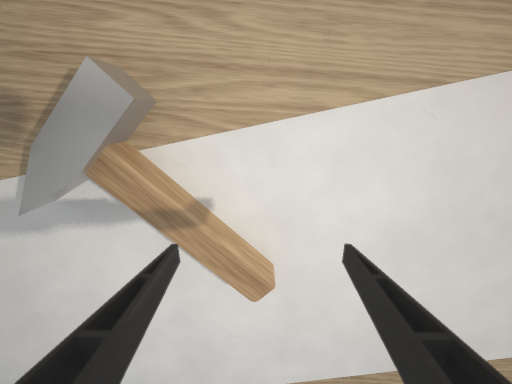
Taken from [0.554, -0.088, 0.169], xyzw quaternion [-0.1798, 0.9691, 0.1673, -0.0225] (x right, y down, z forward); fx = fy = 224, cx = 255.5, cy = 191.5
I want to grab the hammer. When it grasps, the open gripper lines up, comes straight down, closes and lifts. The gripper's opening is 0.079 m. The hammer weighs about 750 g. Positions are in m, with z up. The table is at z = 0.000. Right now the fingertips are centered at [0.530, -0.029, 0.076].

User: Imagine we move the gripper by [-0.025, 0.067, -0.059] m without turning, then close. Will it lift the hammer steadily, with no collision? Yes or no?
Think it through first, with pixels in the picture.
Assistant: Open fingertips: [212, 284] and [306, 284]
Their height above the table: 0.017 m
Way in: clear.
The fingers overlap it by 0.006 m from their tips.
They meet a corner or a slope.
That's too steep for friction to hold.
Answer: No

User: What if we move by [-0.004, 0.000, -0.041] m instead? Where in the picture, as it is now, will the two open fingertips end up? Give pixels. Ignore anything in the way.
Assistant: [206, 218] and [326, 217]

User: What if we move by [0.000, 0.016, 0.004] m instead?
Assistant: [168, 283] and [330, 283]

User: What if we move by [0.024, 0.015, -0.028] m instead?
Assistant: [150, 233] and [280, 233]

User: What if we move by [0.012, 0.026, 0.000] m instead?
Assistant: [144, 285] and [297, 286]
